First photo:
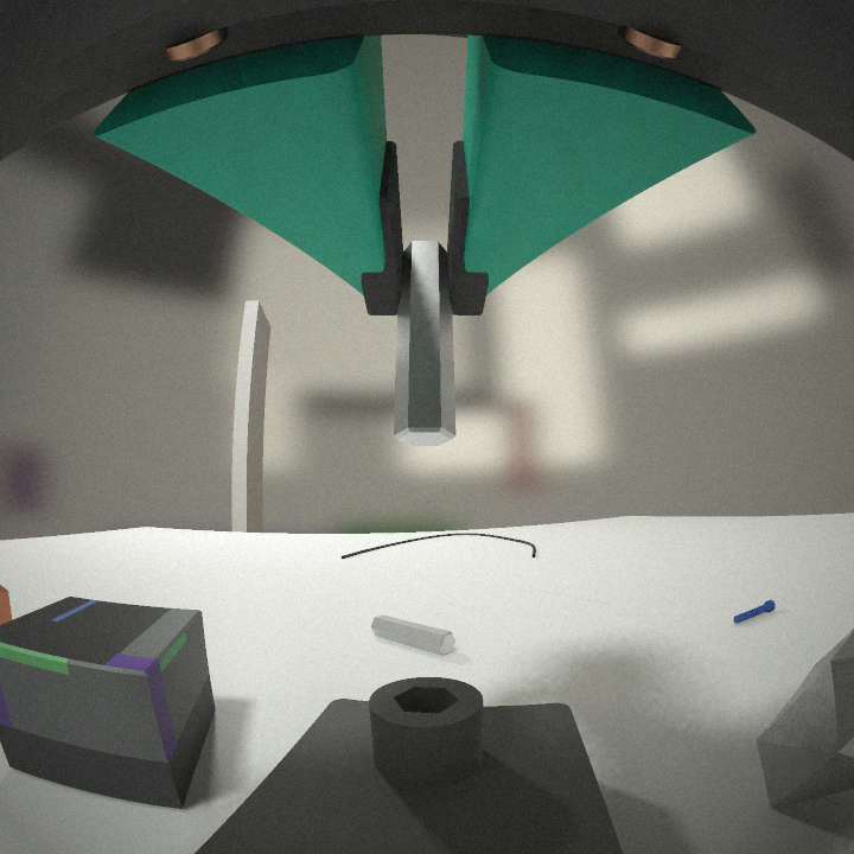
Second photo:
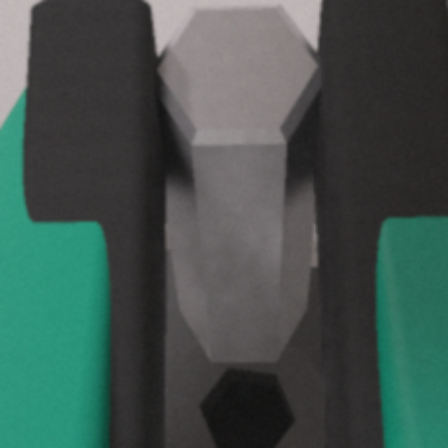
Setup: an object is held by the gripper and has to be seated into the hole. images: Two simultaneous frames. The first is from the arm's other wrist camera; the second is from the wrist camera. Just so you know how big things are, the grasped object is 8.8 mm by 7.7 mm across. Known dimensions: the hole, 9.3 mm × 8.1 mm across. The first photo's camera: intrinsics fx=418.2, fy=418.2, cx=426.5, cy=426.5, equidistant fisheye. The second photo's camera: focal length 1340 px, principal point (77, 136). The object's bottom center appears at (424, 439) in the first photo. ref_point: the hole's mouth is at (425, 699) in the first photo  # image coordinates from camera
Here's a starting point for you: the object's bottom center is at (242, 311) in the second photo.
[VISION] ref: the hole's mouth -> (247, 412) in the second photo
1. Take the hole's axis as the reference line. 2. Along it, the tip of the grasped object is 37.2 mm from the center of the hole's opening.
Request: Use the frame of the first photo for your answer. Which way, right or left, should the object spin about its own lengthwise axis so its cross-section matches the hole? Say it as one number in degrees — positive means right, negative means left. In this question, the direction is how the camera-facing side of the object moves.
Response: -8
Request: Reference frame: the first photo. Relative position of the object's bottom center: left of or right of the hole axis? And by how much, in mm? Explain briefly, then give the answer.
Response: Bottom at (424, 439), hole at (425, 699)
Gap along the axis ≈ 37.2 mm
Pushed straight in, it lands at (431, 689)
Its miss has a component of 5.5 px right
Scale that way ≈ 7.01 px/mm
Offset = 5.5 / 7.01 = 0.8 mm
=> right, 0.8 mm
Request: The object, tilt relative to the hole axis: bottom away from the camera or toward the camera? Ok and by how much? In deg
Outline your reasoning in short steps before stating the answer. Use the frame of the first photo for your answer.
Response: If it were straight, the object would be seen about 98° from end-on
It's seen about 107° from end-on
Its top leans 107 - 98 = 9° away from the camera, so its bottom points toward the camera
=> toward, 9°
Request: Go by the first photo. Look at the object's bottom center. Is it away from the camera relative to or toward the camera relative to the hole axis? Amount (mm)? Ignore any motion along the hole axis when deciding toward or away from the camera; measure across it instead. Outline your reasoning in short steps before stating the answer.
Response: Bottom at (424, 439), hole at (425, 699)
Gap along the axis ≈ 37.2 mm
Pushed straight in, it lands at (431, 689)
Its miss has a component of 9.2 px away from the camera
Scale that way ≈ 2.99 px/mm
Offset = 9.2 / 2.99 = 3.1 mm
=> away, 3.1 mm
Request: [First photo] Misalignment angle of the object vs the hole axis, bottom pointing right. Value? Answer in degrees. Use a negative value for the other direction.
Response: -1
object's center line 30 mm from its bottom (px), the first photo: (425, 272)
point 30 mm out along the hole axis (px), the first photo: (420, 490)
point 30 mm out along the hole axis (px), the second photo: (236, 369)
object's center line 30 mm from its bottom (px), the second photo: (238, 111)
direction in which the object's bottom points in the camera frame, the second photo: [0.12, 0.45, 0.88]
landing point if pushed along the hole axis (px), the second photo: (254, 380)
